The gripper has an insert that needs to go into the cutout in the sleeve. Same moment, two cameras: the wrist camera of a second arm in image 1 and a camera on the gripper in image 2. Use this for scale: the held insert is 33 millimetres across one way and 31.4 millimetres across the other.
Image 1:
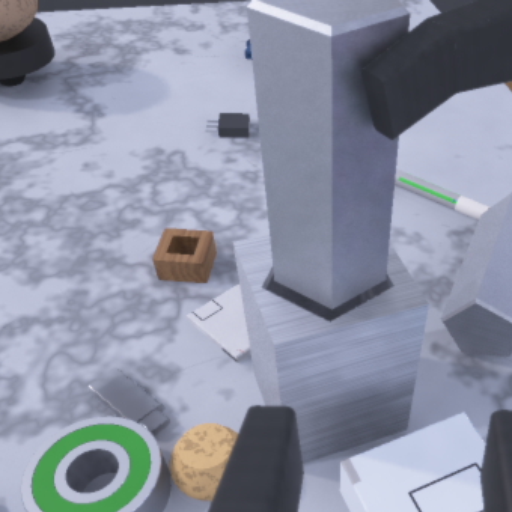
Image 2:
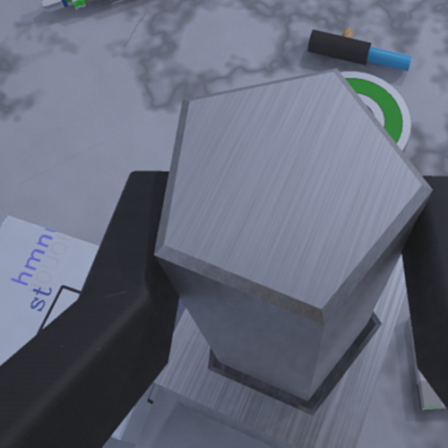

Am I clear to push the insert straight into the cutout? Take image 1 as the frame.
Yes. It's lined up and straight, so guide it straight in.
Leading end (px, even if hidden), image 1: (330, 270)
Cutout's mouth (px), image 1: (328, 272)
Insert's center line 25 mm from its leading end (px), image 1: (329, 202)
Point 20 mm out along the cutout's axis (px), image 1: (327, 218)
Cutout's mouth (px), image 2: (289, 317)
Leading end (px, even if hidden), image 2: (288, 319)
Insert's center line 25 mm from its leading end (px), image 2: (287, 290)
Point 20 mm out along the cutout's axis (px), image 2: (289, 294)
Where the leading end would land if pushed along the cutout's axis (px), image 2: (288, 320)
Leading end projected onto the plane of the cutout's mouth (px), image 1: (330, 271)
